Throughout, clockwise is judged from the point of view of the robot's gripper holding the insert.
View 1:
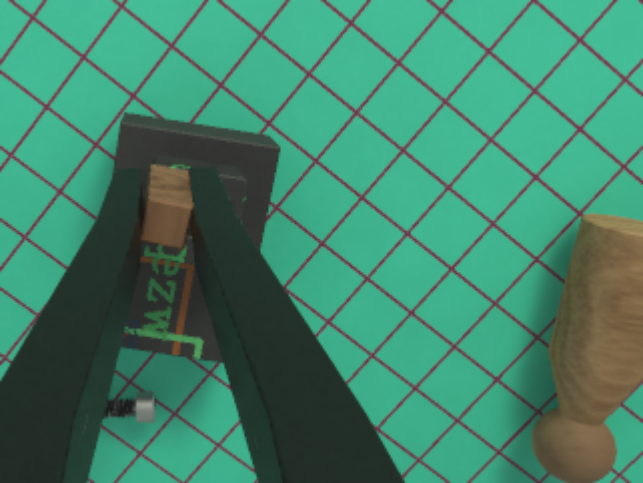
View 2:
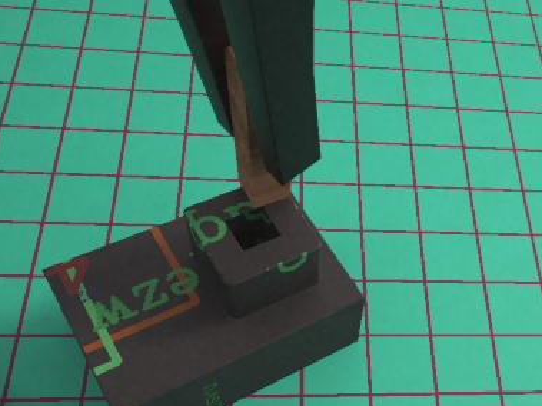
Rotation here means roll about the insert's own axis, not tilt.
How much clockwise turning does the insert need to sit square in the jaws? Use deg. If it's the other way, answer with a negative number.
-13
